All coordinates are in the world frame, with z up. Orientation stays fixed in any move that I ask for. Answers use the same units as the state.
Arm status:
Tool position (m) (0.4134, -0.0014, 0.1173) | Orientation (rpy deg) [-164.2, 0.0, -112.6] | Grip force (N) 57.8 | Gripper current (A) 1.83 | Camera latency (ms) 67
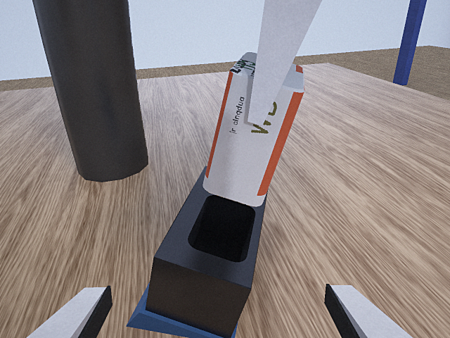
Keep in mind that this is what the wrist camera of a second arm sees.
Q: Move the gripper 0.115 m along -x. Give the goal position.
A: (0.2984, -0.0014, 0.1173)
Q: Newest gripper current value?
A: 1.83 A
